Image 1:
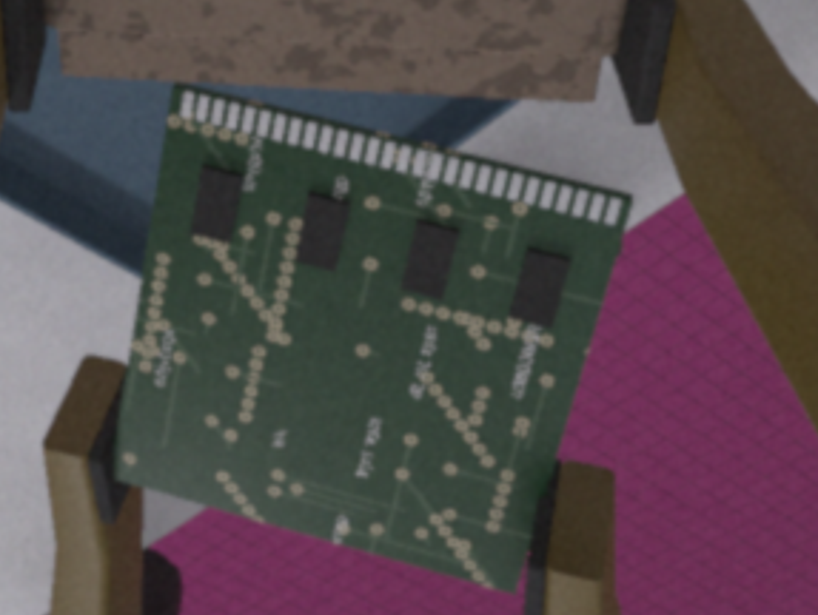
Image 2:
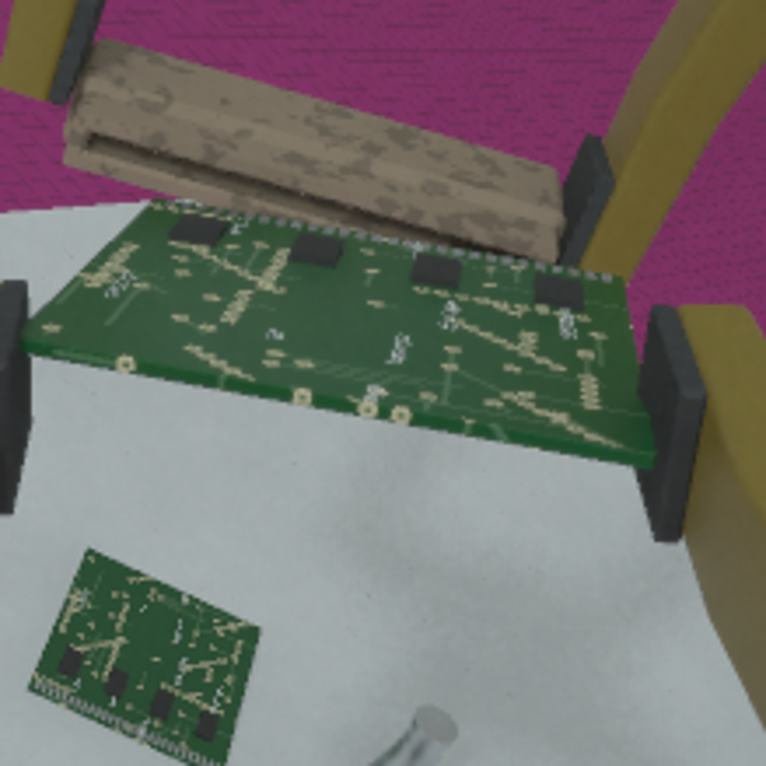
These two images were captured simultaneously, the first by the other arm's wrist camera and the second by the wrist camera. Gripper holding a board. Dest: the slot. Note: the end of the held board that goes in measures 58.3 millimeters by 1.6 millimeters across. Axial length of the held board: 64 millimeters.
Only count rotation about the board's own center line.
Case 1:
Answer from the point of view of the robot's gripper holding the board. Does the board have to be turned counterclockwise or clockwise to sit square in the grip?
Counterclockwise

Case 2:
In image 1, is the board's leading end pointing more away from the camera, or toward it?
Toward

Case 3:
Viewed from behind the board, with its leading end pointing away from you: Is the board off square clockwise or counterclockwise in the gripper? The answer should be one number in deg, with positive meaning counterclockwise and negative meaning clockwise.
-6
